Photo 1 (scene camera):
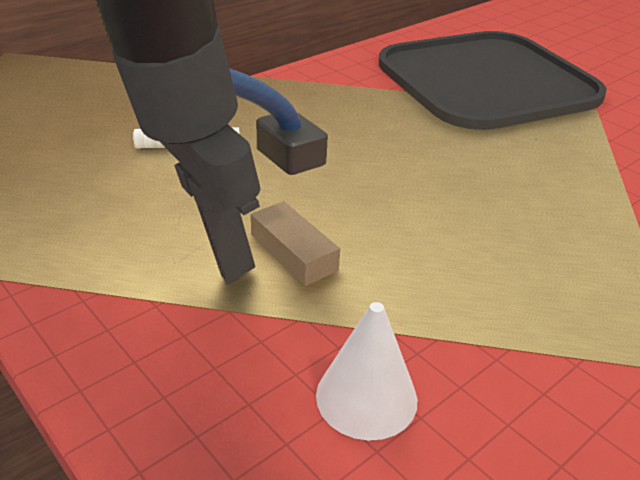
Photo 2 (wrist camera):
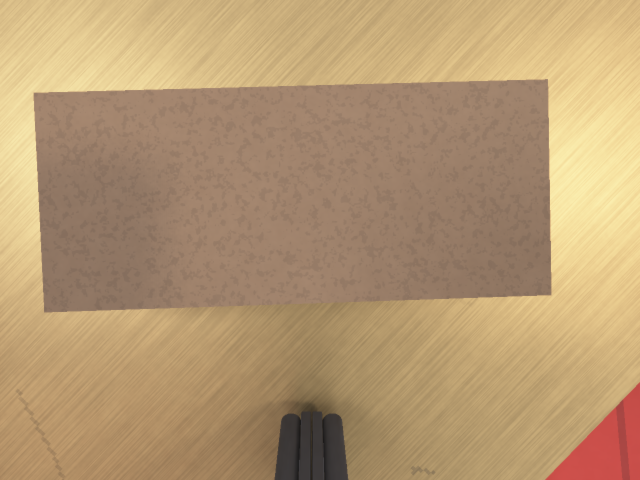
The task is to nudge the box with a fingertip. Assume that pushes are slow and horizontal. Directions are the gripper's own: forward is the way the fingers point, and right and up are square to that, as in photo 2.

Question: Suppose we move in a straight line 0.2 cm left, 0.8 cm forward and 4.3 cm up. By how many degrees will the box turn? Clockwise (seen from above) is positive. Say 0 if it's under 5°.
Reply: 0

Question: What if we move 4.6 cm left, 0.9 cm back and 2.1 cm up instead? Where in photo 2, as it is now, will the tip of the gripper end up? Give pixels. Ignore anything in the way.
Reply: (1, 394)
